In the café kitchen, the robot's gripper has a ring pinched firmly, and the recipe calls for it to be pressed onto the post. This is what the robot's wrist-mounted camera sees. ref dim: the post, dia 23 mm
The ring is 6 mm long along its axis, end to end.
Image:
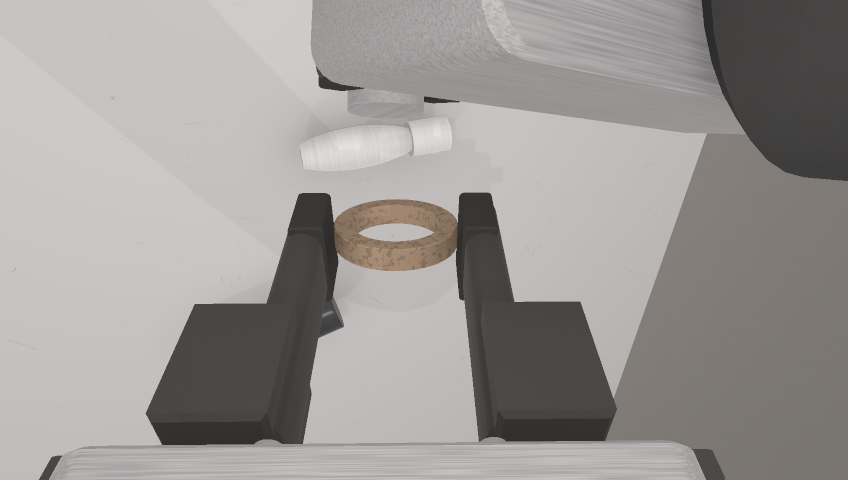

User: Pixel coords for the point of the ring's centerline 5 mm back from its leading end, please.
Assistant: (396, 238)

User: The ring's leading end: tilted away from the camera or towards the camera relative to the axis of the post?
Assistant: Towards

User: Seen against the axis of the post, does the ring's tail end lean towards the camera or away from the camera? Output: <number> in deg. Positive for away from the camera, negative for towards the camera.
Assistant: 24

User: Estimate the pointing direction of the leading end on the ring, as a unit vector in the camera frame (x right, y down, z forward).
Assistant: [0.01, -0.90, -0.44]

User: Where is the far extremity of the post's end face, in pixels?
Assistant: (386, 118)

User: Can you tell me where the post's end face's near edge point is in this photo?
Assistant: (385, 102)

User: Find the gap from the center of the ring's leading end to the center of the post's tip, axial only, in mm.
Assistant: 33.5

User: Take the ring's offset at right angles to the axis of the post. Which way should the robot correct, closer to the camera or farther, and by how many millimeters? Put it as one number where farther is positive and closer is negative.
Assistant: +17.8 mm

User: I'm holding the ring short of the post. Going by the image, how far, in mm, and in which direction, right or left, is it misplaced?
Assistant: 2.9 mm, right

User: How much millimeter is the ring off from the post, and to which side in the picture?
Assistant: 2.9 mm to the right

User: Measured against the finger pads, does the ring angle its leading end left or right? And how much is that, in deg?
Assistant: 1 deg right

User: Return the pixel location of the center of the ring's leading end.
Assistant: (396, 221)

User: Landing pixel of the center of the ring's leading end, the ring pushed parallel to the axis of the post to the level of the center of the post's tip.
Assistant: (396, 97)

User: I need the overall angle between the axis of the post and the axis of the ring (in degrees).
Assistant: 24
